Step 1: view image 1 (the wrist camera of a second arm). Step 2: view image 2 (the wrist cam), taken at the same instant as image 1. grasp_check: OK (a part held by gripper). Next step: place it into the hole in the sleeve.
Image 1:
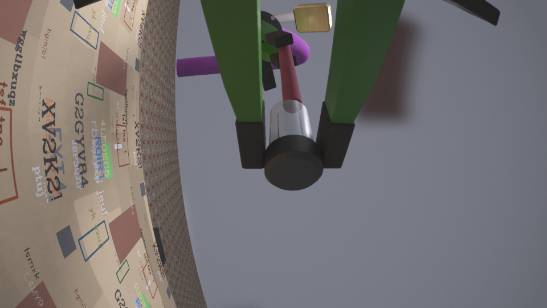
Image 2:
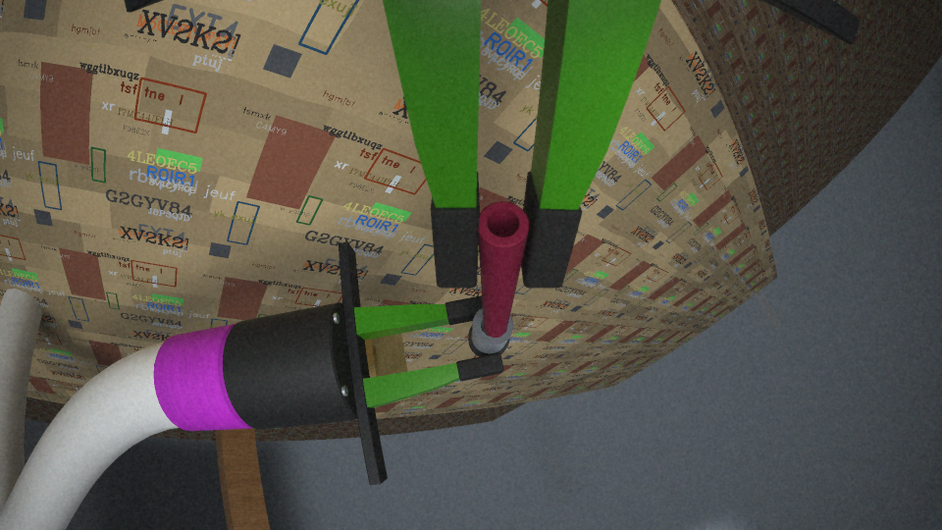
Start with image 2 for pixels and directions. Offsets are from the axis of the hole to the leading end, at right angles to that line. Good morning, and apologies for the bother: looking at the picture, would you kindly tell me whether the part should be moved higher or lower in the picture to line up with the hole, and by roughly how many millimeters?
Higher, by 3 mm
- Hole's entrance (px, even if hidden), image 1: (288, 115)
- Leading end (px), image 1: (292, 105)
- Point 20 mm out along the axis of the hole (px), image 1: (286, 94)
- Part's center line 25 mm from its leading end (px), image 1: (289, 81)
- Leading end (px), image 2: (495, 326)
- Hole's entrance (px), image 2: (492, 324)
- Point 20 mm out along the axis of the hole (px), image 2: (496, 313)
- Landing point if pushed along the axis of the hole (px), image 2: (494, 330)
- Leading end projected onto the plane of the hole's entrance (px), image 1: (294, 115)
